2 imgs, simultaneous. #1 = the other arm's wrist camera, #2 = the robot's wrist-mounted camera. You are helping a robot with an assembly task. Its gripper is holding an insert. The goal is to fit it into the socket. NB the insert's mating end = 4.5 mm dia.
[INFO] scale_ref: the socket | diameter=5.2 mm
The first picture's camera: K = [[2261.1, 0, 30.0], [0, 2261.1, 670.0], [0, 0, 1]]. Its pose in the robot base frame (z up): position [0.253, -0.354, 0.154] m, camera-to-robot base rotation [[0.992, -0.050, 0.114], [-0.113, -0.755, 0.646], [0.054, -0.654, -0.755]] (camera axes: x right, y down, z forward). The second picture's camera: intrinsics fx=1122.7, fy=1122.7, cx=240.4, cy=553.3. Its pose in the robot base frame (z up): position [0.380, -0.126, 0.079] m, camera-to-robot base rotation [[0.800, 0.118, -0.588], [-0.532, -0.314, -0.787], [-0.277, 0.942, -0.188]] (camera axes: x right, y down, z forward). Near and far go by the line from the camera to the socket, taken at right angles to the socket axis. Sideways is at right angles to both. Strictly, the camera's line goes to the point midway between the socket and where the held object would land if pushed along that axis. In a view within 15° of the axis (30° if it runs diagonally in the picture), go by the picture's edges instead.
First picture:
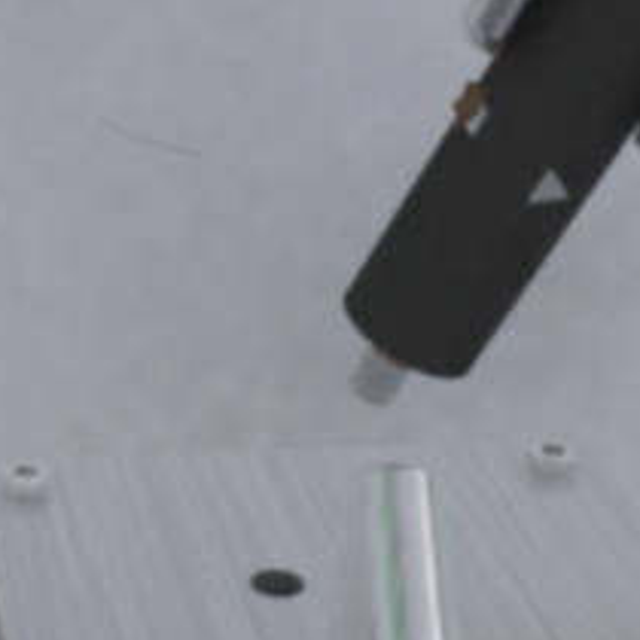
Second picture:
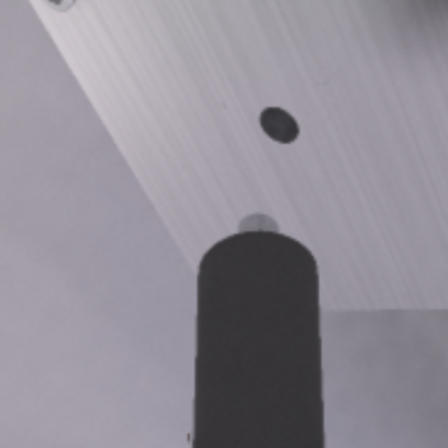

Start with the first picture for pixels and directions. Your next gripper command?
Swing the insert's back end 24.5 degrees to the left and 3.7 degrees further from the camera, pivoting on its tip. Move the insert 6.4 mm to the left and 2.3 mm nearer to the camera. Then push it straight in.
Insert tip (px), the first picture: [368, 391]
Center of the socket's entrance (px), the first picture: [277, 583]
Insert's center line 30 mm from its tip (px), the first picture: [558, 100]
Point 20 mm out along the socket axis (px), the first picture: [295, 382]
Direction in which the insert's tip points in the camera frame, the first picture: [-0.42, 0.70, 0.58]
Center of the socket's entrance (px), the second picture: [279, 125]
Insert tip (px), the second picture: [257, 228]
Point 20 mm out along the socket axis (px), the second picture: [205, 242]
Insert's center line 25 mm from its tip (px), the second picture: [258, 418]
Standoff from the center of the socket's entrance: 18.7 mm
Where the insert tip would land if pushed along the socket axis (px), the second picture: [325, 115]
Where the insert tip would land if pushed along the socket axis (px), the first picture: [348, 577]
